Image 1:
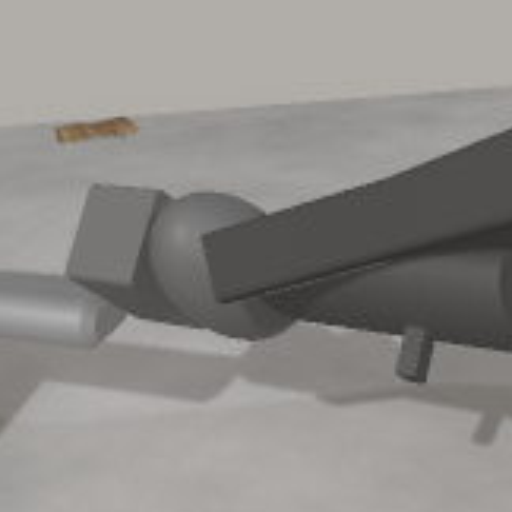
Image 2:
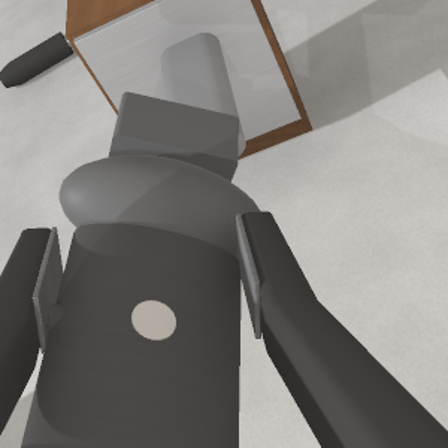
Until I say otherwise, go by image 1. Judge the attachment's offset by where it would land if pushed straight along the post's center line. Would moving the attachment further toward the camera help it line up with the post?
No
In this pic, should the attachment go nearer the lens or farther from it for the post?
Farther
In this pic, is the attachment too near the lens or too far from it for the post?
Too near
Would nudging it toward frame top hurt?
Yes
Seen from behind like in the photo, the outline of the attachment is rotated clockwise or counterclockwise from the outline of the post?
clockwise
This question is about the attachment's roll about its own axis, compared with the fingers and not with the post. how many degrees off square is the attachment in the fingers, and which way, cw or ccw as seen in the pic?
16° cw
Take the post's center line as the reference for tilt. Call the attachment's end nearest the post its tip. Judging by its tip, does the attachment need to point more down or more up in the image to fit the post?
down
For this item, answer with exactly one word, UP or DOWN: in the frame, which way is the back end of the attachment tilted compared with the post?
DOWN
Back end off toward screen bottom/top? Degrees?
Toward screen bottom, 2°
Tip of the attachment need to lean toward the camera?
Yes
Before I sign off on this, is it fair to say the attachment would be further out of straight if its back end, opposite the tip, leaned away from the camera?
No
